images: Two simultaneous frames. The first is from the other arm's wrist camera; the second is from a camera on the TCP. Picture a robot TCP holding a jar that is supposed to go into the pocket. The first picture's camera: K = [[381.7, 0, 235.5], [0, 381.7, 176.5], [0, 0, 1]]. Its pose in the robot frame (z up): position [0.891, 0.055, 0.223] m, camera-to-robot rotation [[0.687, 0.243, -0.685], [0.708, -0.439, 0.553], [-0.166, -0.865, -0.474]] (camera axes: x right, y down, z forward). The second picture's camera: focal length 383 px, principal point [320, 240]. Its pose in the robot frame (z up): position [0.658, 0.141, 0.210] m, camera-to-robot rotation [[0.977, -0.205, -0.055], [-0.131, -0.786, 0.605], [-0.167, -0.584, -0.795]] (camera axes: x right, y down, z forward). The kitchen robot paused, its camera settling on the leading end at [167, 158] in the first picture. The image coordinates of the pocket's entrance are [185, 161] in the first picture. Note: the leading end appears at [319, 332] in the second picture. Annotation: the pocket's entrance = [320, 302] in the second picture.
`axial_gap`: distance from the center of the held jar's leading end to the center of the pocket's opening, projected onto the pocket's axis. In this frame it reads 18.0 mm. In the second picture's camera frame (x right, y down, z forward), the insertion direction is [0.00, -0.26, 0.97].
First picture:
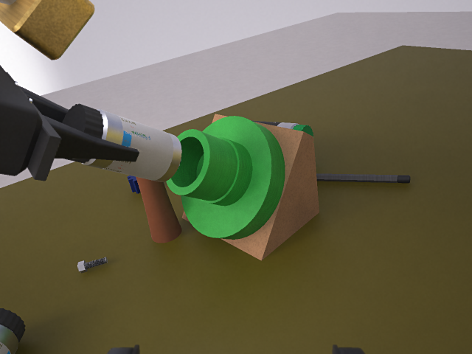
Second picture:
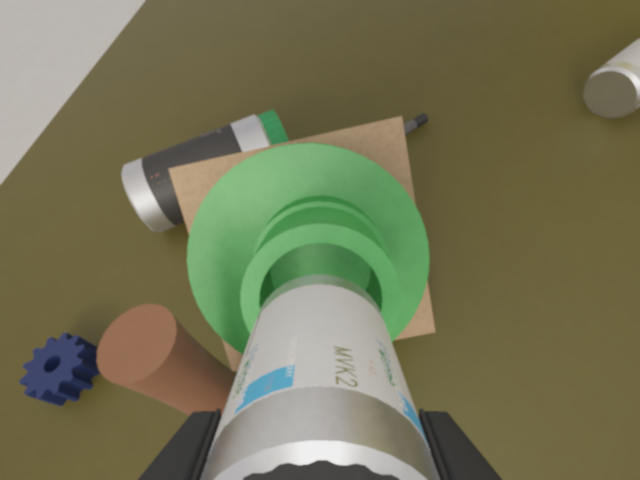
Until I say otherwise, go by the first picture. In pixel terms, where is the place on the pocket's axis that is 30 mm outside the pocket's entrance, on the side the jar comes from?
[156, 153]
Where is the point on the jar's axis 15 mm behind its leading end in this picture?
[151, 154]
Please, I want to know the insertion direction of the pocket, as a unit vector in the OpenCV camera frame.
[0.66, 0.19, 0.73]
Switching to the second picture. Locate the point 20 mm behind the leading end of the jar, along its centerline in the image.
[319, 371]
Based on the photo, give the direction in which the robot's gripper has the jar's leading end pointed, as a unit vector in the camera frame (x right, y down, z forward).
[0.00, -0.26, 0.97]
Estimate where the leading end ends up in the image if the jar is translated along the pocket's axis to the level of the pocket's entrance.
[319, 306]
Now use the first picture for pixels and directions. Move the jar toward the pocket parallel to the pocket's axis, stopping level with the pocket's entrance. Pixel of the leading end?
[184, 163]
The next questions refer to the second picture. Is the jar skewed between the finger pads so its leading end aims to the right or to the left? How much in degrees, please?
0°
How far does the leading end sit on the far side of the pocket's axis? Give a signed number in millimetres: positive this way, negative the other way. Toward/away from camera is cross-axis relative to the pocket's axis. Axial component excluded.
2
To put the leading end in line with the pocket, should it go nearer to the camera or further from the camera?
Nearer
